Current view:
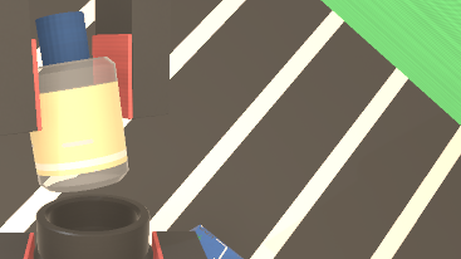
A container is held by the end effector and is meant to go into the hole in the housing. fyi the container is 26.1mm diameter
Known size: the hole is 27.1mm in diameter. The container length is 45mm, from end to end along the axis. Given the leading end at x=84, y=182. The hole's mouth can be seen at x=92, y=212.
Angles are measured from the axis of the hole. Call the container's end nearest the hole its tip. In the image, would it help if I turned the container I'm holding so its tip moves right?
No

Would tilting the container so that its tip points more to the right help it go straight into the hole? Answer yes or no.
no

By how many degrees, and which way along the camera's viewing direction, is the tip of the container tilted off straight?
7° toward the camera

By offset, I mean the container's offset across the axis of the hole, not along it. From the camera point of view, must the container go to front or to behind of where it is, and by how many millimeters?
To behind, 3.1 mm

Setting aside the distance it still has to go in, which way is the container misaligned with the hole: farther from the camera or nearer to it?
Nearer

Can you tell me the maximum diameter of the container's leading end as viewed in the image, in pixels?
76

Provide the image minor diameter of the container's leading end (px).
14

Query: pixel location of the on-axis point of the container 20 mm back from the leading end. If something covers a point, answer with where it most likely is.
x=74, y=112

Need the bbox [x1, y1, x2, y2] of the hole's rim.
[48, 197, 137, 230]

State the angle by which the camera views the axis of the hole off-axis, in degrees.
69

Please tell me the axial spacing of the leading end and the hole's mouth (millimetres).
10.5

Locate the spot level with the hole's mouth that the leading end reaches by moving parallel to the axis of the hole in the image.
x=85, y=216

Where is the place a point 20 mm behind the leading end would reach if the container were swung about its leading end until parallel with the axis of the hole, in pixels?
x=83, y=112
